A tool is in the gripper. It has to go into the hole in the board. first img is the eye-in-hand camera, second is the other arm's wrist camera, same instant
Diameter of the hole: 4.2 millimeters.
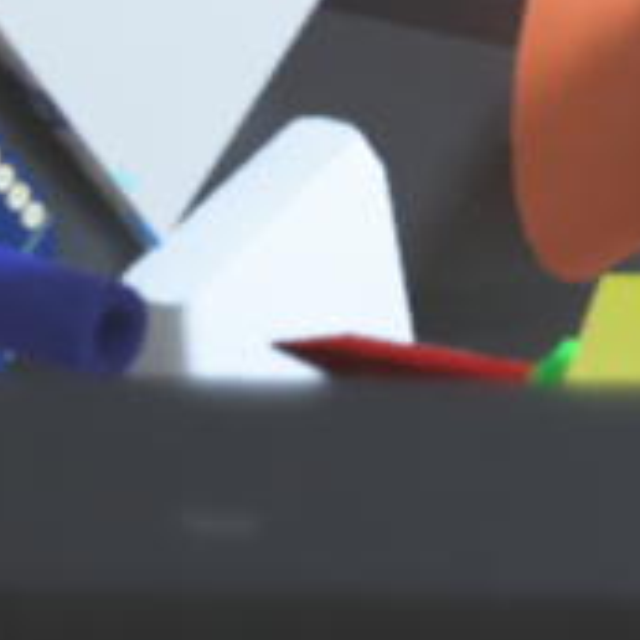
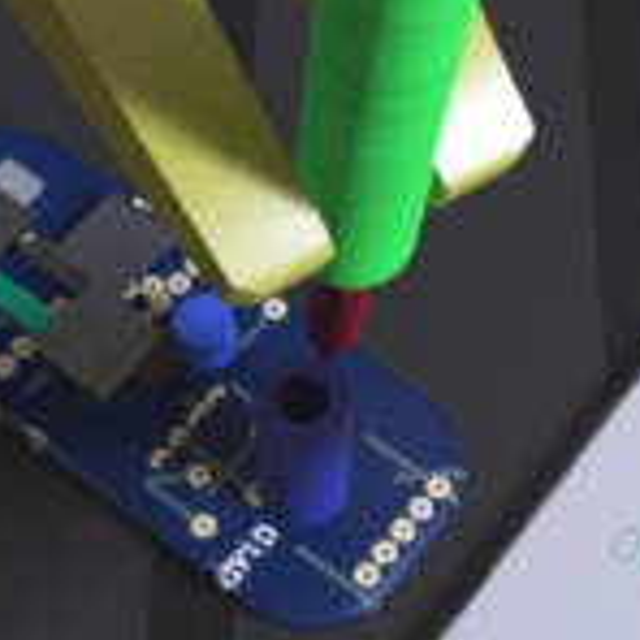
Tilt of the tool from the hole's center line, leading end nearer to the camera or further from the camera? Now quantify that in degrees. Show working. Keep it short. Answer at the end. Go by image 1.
Leading end at [269, 344]
10 mm back along its center line: [398, 367]
If it were straight, that would be at [389, 378]
The difference has a component of 6.7 px further from the camera
At about 6.55 px/mm, that's 6.7 / 6.55 = 1.0 mm
Its back end leans asin(1.0 / 10) = 6° that way, so its leading end points nearer to the camera
Final answer: nearer, 6 deg
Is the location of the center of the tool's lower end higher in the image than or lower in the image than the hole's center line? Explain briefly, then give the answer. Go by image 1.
Leading end at [269, 344], hole at [114, 332]
Gap along the axis ≈ 11.4 mm
Pushed straight in, it lands at [140, 306]
Its miss has a component of 32.4 px toward the top of the picture
Scale that way ≈ 13.52 px/mm
Offset = 32.4 / 13.52 = 2.4 mm
Final answer: higher
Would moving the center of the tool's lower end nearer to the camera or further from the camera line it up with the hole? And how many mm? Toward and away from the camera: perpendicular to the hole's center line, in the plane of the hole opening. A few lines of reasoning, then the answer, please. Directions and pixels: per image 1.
Image 1: leading end at [269, 344], hole at [114, 332]
Image 2: leading end at [326, 357], hole at [301, 398]
Let g be the gap along the axis, d the offset away from image 1's camera, and s the offset downward in image 1
s ≈ -2.4 mm
In image 1 it looks 10.3 mm out along the axis: 0.81 g + 0.59 d + 0.01 s = 10.3
In image 2 it looks 2.9 mm out along the axis: 0.46 g - 0.85 d + 0.24 s = 2.9
Solving: g = 11.3 mm, d = 2.0 mm
Final answer: nearer, 2.0 mm
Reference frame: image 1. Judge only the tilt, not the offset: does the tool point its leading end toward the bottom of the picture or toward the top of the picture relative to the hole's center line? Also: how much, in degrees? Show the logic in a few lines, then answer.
Leading end at [269, 344]
10 mm back along its center line: [398, 367]
If it were straight, that would be at [389, 378]
The difference has a component of 13.2 px toward the top of the picture
At about 13.98 px/mm, that's 13.2 / 13.98 = 0.9 mm
Its back end leans asin(0.9 / 10) = 5° that way, so its leading end points toward the bottom of the picture
Final answer: down, 5 deg
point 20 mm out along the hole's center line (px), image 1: [349, 402]
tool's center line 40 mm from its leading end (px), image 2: [377, 93]
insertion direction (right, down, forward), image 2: [0.01, 0.57, 0.82]
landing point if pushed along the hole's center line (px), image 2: [325, 429]
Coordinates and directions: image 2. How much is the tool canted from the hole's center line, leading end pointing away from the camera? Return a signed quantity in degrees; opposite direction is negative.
7
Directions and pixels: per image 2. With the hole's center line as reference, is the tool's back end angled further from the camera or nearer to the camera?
nearer
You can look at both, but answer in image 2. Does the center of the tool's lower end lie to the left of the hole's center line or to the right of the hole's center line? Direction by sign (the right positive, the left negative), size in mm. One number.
1.8
